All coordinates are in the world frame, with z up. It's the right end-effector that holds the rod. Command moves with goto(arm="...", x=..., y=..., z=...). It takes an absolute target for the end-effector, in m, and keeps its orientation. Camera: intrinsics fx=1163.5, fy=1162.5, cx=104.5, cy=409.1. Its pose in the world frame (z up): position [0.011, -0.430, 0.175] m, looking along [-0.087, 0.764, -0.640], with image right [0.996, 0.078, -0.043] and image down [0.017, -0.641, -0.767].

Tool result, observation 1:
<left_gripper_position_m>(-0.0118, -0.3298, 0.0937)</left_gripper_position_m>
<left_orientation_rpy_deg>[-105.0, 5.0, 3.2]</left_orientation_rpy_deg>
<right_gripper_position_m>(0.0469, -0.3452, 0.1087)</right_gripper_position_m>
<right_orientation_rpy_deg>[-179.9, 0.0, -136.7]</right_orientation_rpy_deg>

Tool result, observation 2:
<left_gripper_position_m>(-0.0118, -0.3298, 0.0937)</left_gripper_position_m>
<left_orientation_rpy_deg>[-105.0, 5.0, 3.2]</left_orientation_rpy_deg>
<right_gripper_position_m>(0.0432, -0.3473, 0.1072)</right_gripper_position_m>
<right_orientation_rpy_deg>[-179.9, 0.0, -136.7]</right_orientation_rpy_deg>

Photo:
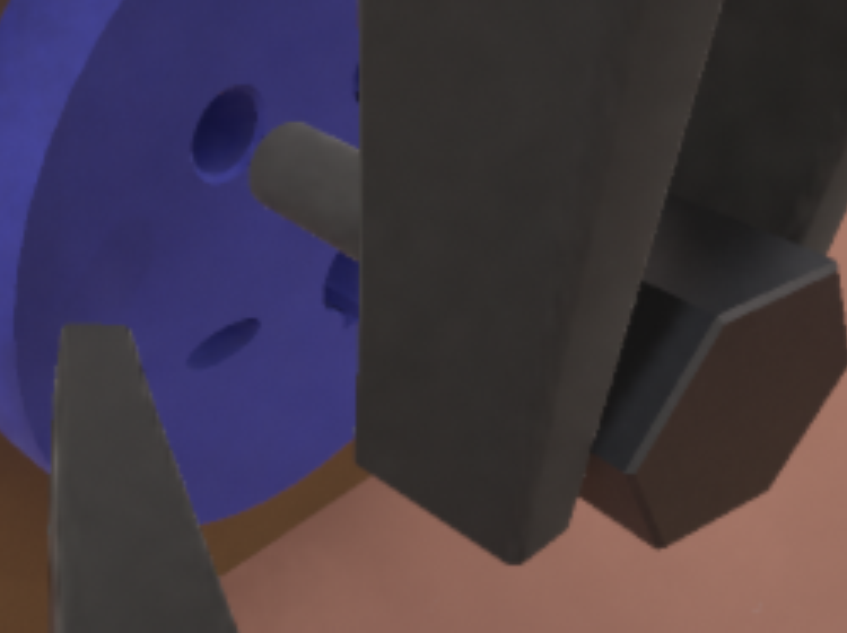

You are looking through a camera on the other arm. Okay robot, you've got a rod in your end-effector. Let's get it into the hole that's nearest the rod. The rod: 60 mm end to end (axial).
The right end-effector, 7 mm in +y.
goto(arm="right", x=0.0432, y=-0.3403, z=0.1072)

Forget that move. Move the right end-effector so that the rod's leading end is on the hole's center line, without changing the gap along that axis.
goto(arm="right", x=0.0473, y=-0.3435, z=0.1036)
